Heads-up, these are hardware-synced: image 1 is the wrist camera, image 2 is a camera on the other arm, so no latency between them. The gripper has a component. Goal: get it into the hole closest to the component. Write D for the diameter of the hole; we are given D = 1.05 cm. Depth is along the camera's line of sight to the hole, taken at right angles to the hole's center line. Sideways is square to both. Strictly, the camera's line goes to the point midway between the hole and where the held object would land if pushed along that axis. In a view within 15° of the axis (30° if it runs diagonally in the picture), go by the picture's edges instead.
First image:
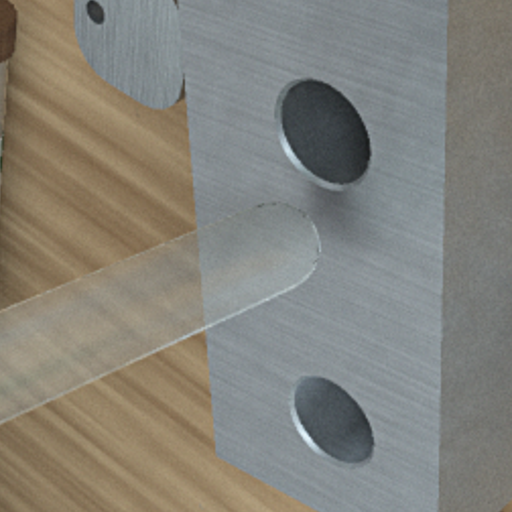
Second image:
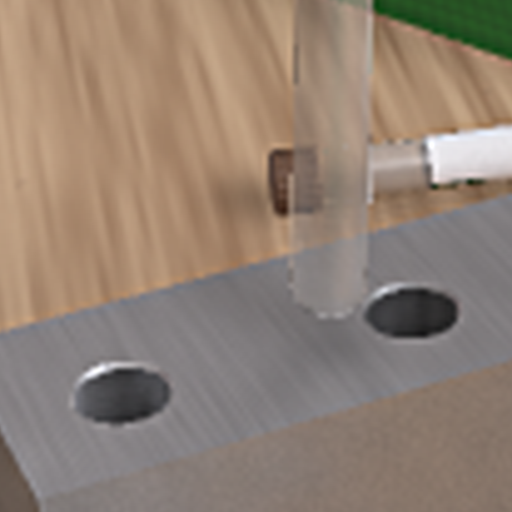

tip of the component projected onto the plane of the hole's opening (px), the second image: [329, 330]
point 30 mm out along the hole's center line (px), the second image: [405, 73]
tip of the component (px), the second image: [328, 314]

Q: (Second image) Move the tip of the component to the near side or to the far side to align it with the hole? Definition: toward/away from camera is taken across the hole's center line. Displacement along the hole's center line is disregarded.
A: far side
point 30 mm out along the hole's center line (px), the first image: [88, 289]
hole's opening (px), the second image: [412, 310]

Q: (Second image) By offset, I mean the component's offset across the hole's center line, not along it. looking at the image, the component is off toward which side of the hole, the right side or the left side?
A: the left side

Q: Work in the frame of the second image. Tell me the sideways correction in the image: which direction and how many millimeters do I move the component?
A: Right, 9.3 mm
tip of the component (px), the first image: [306, 232]
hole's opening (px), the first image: [321, 135]
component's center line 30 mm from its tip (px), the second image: [332, 57]
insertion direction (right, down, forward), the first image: [0.64, -0.45, 0.62]
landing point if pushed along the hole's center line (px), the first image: [319, 223]
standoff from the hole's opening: 2.1 mm
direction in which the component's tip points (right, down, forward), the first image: [0.73, -0.31, 0.61]

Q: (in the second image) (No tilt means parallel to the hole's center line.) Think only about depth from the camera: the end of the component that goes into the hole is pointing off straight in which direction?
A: Toward the camera

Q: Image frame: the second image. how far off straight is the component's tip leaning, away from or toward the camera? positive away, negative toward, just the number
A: -9°
